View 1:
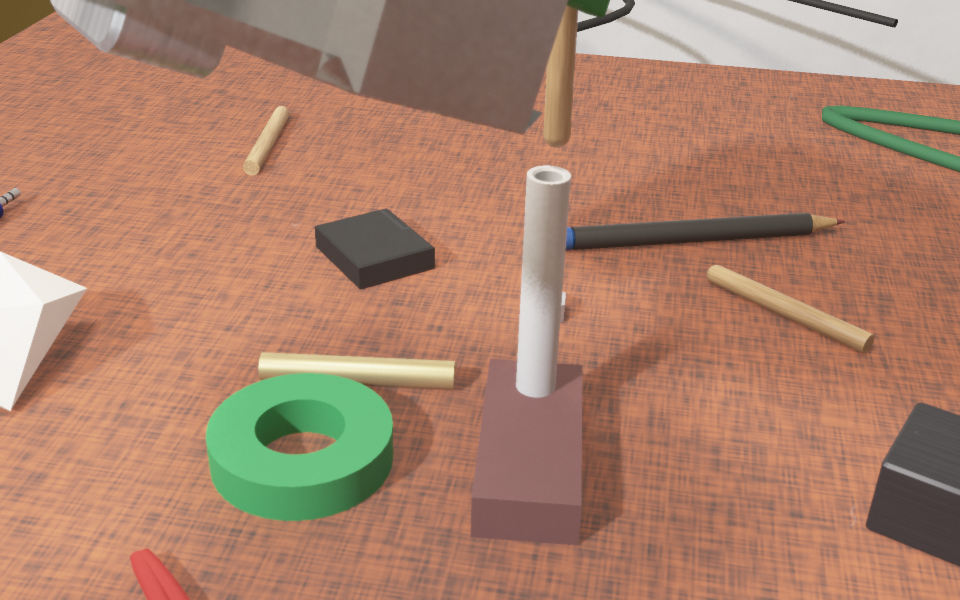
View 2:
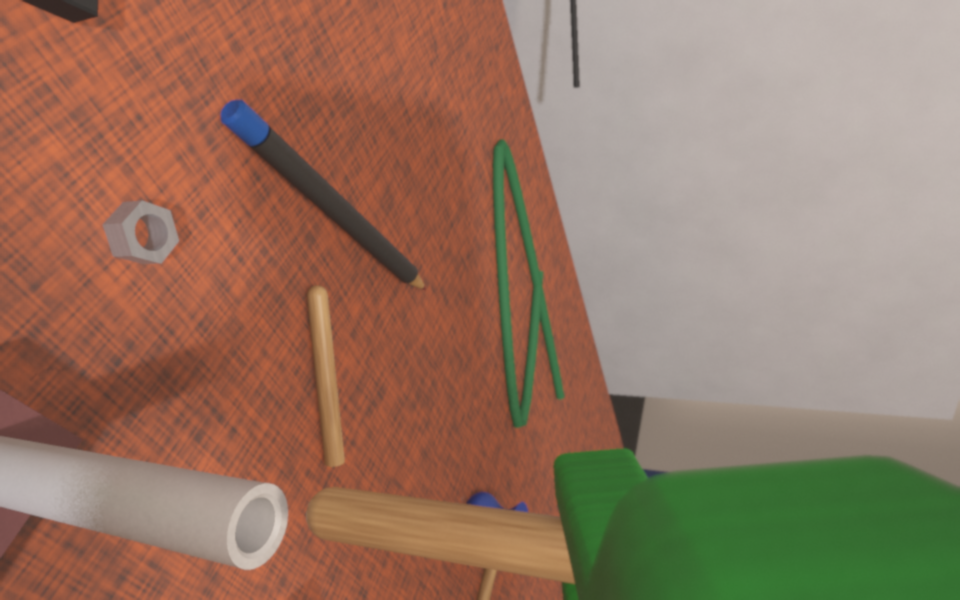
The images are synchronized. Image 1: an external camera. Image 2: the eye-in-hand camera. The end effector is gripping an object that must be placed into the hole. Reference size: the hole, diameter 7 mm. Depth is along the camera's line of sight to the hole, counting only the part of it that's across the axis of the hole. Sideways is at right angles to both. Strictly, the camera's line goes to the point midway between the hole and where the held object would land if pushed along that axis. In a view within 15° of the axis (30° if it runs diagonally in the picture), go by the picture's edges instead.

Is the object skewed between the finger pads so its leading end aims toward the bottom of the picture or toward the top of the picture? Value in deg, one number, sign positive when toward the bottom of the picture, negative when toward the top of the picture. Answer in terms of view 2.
1
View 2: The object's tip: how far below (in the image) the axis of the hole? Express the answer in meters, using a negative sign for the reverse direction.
-0.0031
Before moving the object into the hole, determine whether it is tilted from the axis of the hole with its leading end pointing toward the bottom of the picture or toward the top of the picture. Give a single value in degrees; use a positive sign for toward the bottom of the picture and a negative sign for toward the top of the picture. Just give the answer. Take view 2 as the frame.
2
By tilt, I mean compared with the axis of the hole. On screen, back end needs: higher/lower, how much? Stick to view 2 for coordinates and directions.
Lower, 2°
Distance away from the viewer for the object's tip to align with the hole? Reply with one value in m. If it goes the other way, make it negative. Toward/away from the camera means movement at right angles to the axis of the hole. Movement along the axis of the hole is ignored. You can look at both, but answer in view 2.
-0.0022
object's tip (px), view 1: [556, 146]
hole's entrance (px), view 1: [548, 174]
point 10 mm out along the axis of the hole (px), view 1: [551, 136]
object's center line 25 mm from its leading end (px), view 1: [562, 45]
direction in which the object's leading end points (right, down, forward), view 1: [-0.02, 0.87, 0.50]
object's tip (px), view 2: [312, 510]
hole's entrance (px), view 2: [259, 525]
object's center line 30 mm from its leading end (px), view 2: [527, 543]
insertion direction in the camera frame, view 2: [-0.91, -0.01, 0.42]
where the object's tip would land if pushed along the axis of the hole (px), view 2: [277, 503]
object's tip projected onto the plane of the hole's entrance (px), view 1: [555, 168]
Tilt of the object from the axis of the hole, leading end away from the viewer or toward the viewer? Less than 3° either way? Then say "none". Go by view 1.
none
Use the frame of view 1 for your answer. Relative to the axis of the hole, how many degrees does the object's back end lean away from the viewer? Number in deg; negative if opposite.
2
